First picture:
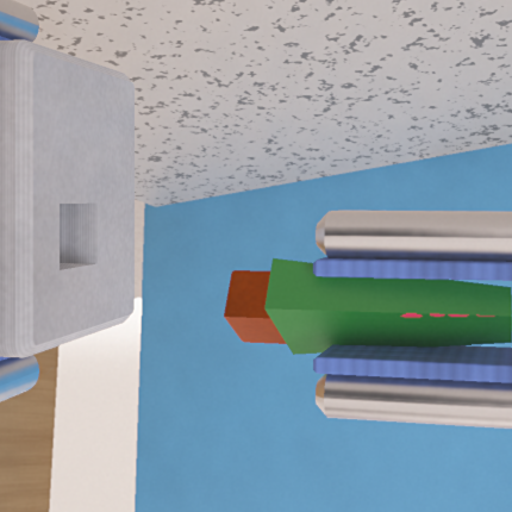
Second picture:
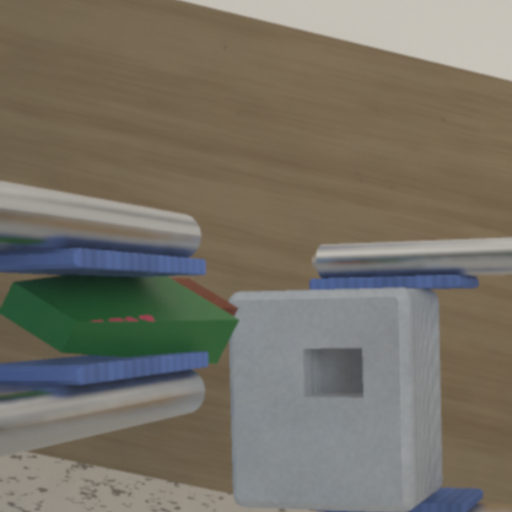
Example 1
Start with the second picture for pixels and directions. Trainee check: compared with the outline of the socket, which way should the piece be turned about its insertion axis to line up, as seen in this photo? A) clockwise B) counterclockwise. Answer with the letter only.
B
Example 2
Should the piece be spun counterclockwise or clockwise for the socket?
Counterclockwise
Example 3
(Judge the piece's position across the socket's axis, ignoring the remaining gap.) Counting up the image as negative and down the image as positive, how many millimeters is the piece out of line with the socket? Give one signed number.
-10.2 mm
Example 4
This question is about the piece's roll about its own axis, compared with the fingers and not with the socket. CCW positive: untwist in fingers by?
+30°
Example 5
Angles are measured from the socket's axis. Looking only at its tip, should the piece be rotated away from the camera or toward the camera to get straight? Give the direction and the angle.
Toward the camera, 2°
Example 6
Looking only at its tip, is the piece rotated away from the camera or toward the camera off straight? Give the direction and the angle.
Away from the camera, 2°
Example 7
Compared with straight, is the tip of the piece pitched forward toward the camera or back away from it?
The tip is pitched back away from the camera.
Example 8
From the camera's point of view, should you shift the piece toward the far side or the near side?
The near side
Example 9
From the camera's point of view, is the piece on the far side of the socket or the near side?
The far side
